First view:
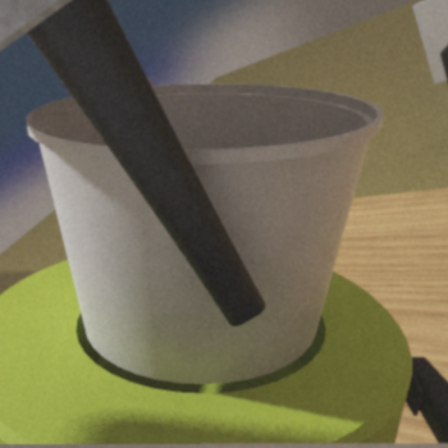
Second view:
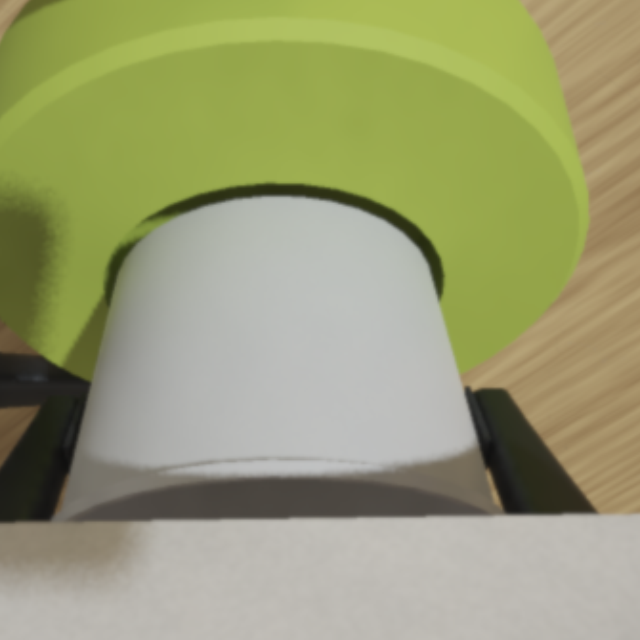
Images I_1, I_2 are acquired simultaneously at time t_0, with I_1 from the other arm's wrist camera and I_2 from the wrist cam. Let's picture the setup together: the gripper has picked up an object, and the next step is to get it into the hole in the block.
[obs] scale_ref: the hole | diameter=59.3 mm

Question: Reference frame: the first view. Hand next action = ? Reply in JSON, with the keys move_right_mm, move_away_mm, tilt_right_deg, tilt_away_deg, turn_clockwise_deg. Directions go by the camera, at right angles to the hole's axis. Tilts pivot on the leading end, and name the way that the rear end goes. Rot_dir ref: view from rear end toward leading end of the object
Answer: {"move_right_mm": 0.0, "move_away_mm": 0.0, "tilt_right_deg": 0, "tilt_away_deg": 0, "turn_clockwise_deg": 0}
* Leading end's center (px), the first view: (199, 316)
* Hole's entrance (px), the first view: (199, 319)
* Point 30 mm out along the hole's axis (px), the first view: (200, 197)
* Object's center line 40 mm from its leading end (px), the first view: (201, 146)
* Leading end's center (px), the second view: (273, 301)
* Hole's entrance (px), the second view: (273, 298)
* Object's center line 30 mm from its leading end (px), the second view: (276, 458)
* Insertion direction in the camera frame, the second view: [0.00, -0.87, 0.50]
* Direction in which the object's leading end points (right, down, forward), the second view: [0.00, -0.87, 0.50]
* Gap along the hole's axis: 0.7 mm
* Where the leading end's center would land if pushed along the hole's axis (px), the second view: (273, 298)
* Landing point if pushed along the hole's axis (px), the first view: (199, 319)
